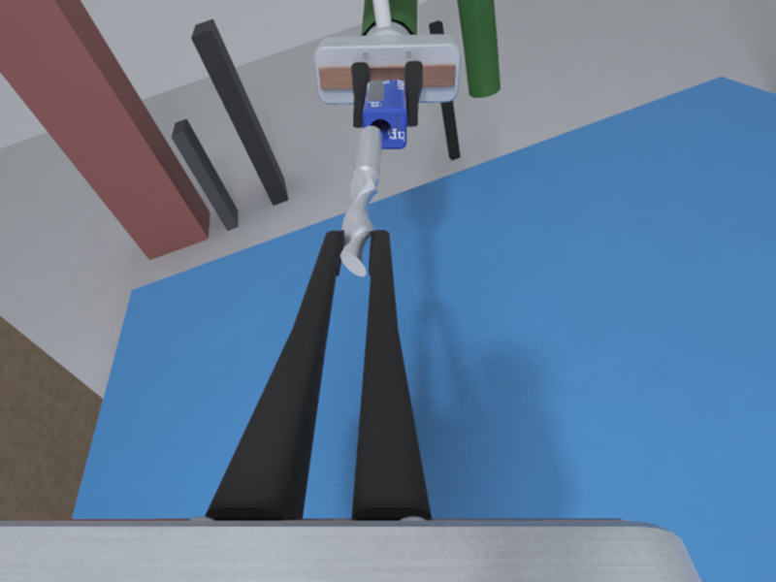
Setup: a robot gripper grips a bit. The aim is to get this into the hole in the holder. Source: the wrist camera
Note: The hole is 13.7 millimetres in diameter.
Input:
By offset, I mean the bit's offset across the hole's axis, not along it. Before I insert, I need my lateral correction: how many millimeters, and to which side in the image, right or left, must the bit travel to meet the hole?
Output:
4.9 mm, right
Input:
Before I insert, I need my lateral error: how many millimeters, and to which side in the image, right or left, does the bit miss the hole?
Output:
4.9 mm, left
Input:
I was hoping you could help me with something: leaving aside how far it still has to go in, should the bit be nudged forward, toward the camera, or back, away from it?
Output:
back
